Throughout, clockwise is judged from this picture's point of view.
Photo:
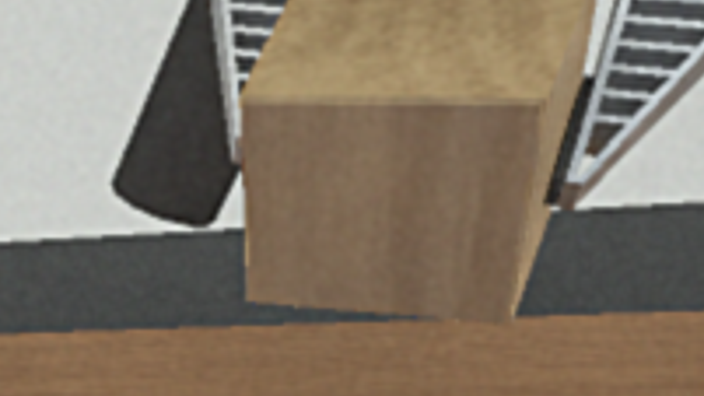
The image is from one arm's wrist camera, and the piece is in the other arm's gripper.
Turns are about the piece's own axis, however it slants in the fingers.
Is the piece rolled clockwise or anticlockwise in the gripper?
Anticlockwise
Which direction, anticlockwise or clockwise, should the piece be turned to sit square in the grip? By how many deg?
Clockwise, 9.6 degrees
